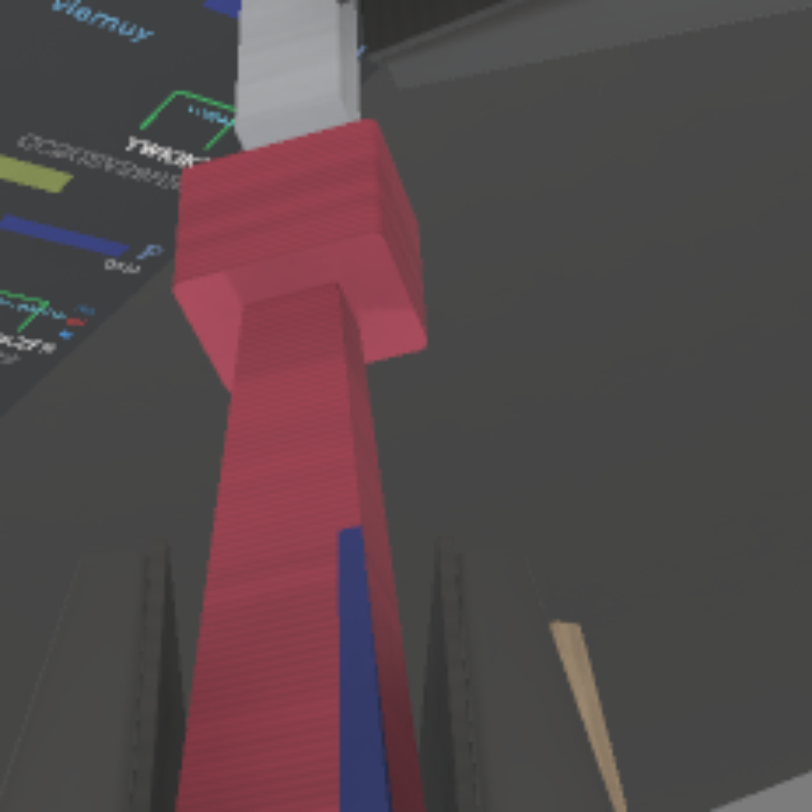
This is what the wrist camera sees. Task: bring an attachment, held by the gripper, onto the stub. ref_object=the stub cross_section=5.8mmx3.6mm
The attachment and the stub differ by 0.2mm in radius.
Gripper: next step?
It's lined up and straight, so guide it straight on.

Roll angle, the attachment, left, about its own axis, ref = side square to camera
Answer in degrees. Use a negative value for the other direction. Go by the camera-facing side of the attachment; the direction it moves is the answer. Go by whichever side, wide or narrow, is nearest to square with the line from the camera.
+19
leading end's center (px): (301, 197)
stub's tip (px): (298, 138)
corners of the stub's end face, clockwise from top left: (233, 127), (340, 98), (361, 149), (257, 177)
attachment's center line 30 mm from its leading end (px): (304, 717)
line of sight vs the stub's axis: 39 deg
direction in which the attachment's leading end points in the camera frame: [-0.01, -0.71, 0.70]
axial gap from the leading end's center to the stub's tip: 4.7 mm
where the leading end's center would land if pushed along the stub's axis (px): (301, 139)
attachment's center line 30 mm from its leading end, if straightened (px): (299, 716)
